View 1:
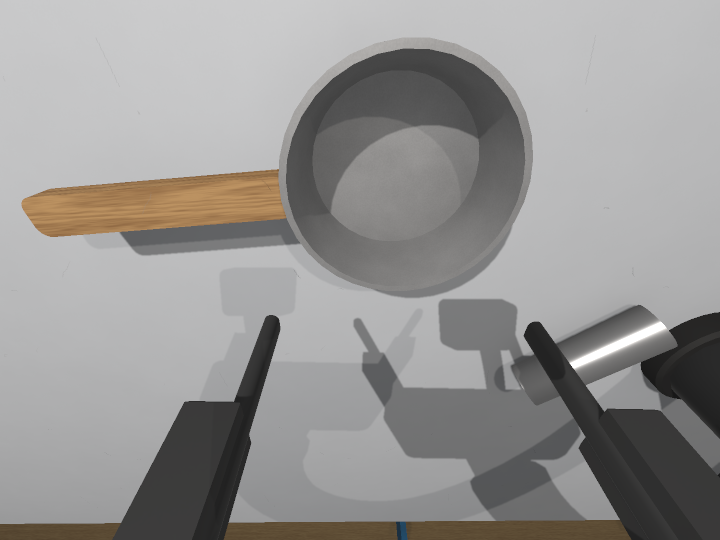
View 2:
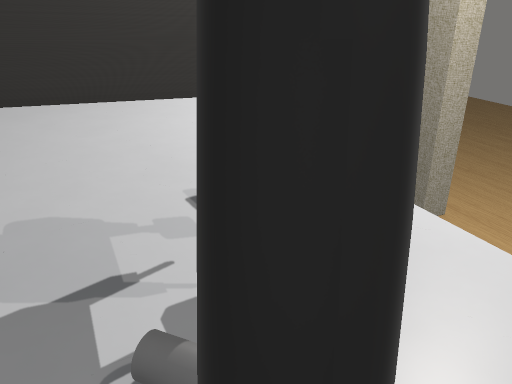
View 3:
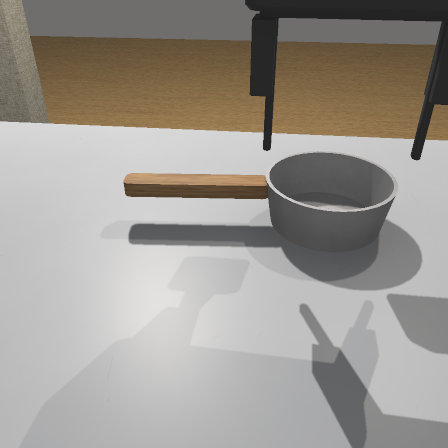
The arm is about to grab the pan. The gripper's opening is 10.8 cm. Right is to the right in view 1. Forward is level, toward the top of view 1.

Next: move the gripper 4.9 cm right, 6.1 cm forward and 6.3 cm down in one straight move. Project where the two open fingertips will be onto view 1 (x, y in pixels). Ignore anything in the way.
[387, 146] and [598, 154]

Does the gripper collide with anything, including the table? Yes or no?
No

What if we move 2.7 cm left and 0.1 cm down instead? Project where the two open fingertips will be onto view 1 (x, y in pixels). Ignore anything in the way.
[218, 323] and [463, 328]

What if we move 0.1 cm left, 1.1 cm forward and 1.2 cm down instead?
[280, 287] and [517, 293]
